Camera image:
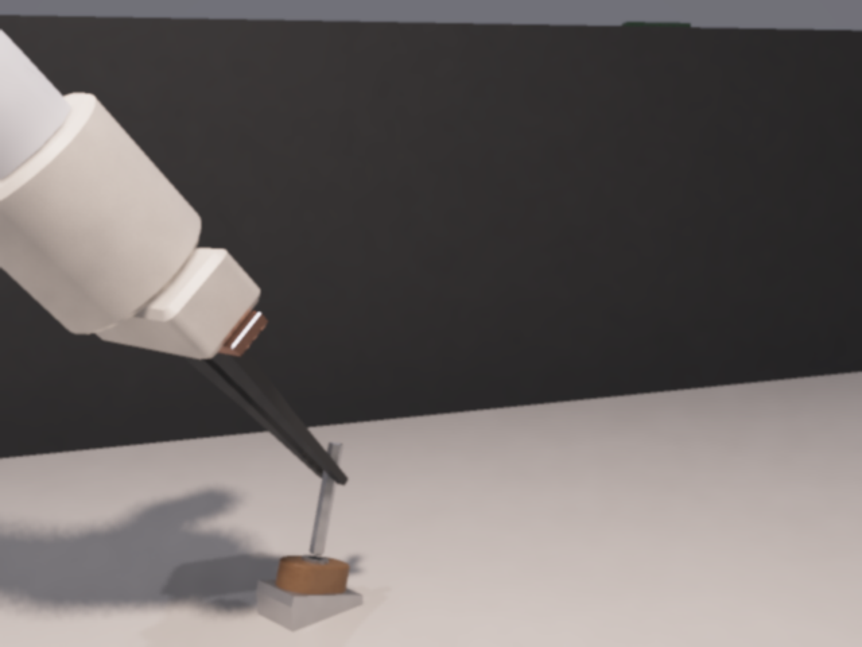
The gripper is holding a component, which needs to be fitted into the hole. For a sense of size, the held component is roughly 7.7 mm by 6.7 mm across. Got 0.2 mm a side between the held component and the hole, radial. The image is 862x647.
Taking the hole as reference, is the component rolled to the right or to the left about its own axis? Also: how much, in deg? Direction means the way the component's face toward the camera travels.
Can't tell exactly from this view: probably between 19° left and 22° right. A closer look or another angle would help.

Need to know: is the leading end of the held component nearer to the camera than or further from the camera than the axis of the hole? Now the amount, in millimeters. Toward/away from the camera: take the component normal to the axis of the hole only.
Unclear from this view: probably between 3.0 mm nearer and 13.0 mm further. I'd look again from closer, or from another side.

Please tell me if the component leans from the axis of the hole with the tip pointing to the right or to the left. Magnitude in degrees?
0°

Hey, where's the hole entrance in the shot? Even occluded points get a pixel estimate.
(315, 558)

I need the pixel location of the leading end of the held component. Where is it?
(316, 553)

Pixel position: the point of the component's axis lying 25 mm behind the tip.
(325, 504)

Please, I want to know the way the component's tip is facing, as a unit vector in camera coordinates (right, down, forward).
[-0.17, 0.98, -0.06]

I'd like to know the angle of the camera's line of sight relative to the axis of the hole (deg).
80

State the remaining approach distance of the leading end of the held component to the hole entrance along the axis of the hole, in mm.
2.2 mm

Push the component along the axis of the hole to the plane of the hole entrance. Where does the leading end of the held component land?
(315, 558)

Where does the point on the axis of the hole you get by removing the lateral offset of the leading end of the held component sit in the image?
(316, 553)
